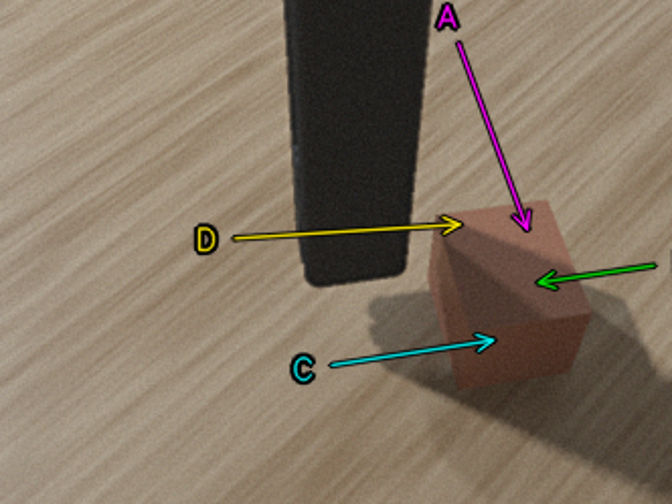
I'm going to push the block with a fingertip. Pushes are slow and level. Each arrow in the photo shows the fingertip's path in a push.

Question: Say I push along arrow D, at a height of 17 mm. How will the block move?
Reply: It slides, and turns clockwise by about 35° (seen from above).
